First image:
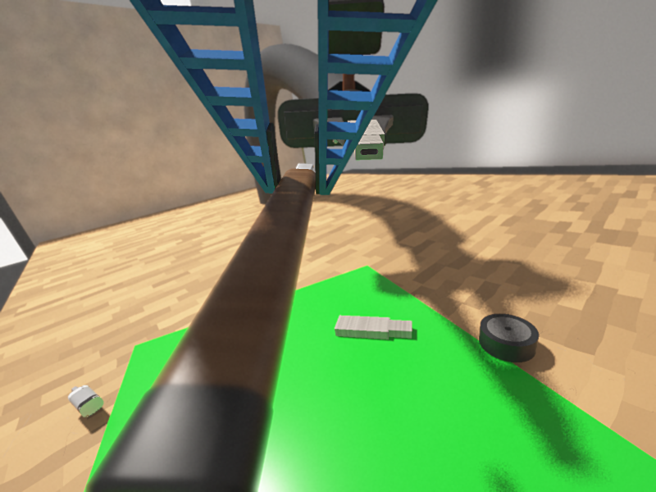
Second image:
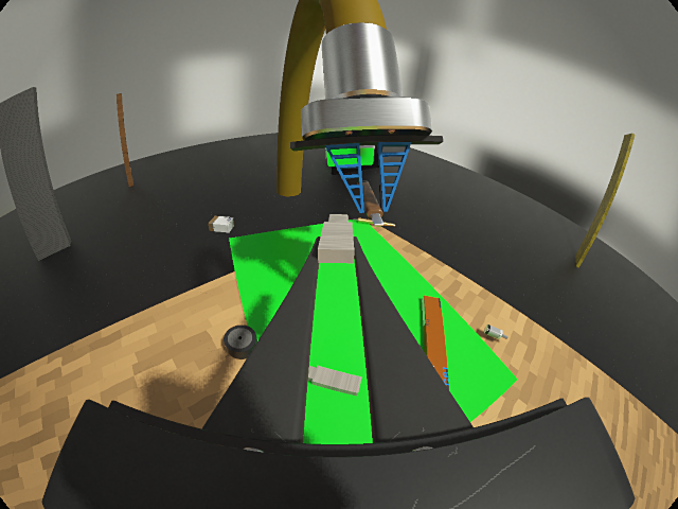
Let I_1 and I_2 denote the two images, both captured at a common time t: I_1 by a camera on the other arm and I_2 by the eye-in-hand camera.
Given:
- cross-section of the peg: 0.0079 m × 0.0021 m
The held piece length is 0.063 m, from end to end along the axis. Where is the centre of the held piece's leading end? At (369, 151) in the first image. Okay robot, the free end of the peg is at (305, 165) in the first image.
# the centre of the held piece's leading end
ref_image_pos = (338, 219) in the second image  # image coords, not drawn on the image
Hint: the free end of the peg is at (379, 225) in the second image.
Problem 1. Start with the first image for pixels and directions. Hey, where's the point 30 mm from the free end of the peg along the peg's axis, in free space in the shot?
(310, 154)

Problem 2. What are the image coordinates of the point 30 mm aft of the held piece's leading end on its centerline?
(365, 137)

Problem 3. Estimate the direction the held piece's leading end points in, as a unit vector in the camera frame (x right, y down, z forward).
[-0.03, 0.57, -0.82]

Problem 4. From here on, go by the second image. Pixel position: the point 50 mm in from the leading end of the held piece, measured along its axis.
(336, 246)

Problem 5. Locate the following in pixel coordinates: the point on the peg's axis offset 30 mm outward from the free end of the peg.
(385, 243)

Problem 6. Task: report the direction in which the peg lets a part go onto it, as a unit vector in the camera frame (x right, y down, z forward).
[-0.01, -0.49, 0.87]

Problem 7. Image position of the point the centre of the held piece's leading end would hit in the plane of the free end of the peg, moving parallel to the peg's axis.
(338, 218)

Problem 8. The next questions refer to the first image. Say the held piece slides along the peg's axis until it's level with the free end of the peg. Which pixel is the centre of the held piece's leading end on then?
(369, 152)

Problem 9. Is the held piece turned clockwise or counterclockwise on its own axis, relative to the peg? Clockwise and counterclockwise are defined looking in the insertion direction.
clockwise

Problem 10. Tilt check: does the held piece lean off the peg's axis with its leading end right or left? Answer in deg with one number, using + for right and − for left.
-1

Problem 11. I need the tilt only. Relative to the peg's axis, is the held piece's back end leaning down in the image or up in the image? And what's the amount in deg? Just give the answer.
up, 5°

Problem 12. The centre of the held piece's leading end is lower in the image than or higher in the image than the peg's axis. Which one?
higher

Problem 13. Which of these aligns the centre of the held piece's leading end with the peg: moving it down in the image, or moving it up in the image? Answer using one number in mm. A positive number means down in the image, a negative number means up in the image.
6.3

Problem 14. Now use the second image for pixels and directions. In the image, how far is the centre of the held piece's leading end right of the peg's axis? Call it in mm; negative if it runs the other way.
-28.4

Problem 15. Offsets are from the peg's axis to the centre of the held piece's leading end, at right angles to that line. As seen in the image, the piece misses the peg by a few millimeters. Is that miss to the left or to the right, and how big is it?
To the left, 28.4 mm
